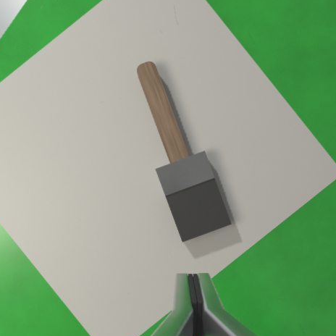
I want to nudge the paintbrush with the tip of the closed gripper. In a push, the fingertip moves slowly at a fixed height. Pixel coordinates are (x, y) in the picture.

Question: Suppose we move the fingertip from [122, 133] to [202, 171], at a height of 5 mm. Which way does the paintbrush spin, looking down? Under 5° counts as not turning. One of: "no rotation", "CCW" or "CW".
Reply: CW
